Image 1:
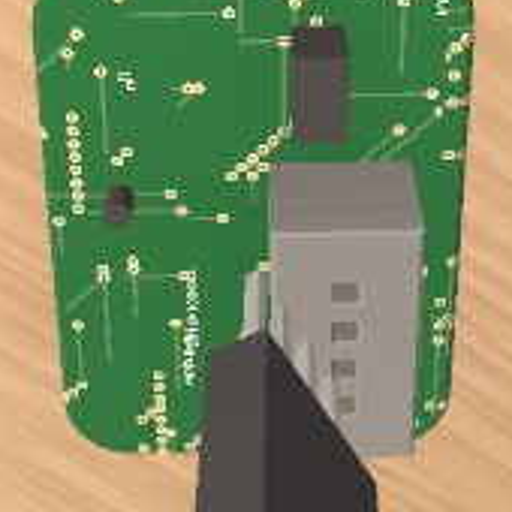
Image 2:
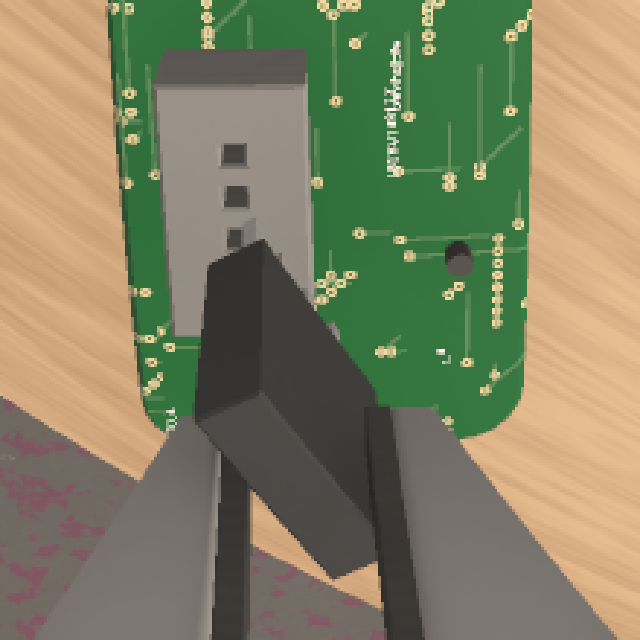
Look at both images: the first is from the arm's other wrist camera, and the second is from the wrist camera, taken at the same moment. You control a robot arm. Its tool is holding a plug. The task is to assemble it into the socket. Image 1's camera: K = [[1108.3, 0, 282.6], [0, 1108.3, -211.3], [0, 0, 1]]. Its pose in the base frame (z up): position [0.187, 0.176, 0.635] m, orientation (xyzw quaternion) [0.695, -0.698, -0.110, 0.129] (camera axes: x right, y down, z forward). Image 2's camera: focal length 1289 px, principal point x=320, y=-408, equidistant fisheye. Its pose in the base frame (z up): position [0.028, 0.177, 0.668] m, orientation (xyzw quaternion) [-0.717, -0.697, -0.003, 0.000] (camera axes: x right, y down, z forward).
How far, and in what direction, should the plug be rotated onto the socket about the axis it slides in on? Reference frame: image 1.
29 degrees clockwise
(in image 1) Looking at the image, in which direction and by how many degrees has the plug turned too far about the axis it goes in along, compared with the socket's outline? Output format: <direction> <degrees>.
counterclockwise 29
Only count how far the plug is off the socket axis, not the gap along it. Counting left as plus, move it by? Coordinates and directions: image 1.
-5.3 mm
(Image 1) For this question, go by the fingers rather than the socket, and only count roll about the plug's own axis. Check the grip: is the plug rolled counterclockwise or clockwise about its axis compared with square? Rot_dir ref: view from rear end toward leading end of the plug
Counterclockwise
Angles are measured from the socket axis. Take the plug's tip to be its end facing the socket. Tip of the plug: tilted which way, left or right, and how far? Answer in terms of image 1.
2° to the right
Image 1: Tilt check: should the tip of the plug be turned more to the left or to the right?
left
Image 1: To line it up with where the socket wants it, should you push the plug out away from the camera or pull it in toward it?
Push out
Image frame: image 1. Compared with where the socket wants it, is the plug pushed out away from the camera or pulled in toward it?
Pulled in
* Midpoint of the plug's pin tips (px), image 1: x=292, y=330
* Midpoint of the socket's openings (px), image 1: x=345, y=352
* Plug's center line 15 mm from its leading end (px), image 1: x=294, y=465
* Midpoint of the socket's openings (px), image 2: x=236, y=219
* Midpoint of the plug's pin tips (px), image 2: x=292, y=278
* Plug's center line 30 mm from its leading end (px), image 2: x=296, y=451
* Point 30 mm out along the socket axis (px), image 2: x=216, y=379
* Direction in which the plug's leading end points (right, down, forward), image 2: [-0.03, 0.00, 1.00]
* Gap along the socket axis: 2.7 mm
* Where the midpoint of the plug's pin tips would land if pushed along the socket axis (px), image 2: x=292, y=265
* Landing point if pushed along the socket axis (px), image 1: x=292, y=309
